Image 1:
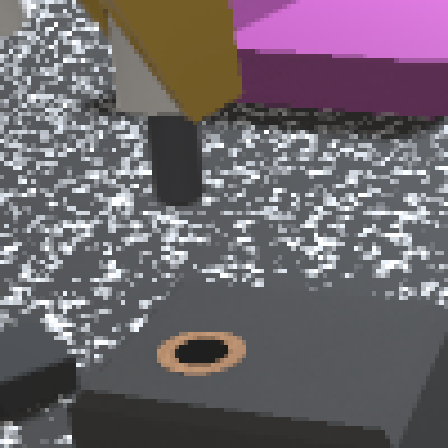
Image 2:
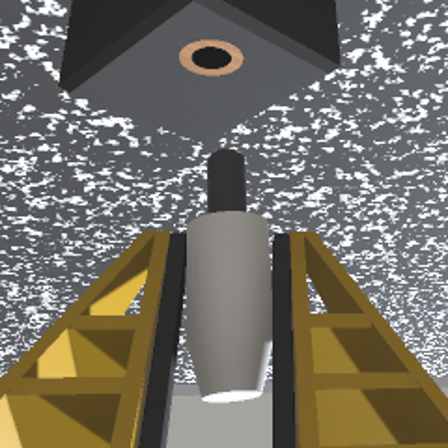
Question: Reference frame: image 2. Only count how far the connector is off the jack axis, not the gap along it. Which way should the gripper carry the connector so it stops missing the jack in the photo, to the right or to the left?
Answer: It should carry it to the left.
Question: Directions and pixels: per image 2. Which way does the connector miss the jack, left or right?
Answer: right
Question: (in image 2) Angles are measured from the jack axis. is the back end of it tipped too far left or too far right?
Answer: right
